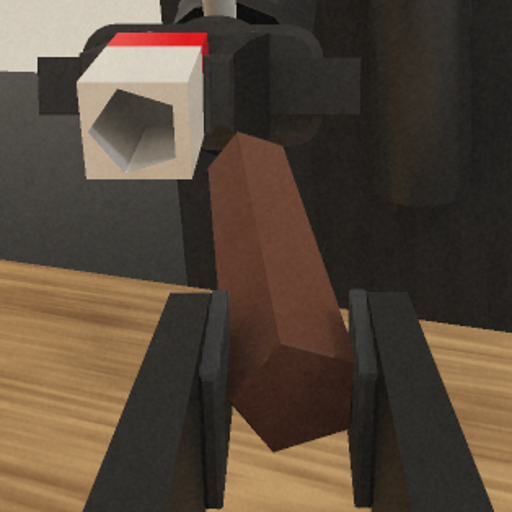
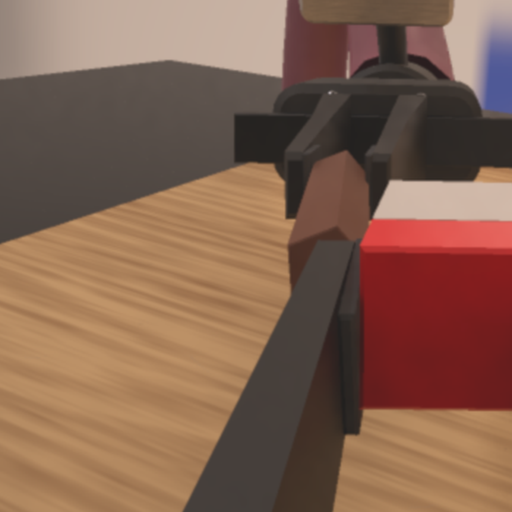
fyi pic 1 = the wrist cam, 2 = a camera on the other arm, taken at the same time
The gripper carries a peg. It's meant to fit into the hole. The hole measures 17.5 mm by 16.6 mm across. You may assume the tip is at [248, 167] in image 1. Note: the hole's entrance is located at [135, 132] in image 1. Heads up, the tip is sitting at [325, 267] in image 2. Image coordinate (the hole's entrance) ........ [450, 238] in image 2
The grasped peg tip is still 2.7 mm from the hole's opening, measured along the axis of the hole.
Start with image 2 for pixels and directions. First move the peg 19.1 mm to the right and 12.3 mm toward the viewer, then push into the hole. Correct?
No. Swing the peg's back end 7° to the right, pivoting on its tip. Twist it 3° anticlockwise, as seen from its back end. Then make that move, and slide it straight in.
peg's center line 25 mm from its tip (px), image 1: [260, 221]
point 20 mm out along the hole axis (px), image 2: [450, 212]
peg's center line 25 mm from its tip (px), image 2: [331, 227]
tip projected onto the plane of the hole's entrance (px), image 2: [322, 272]
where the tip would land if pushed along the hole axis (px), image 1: [249, 162]
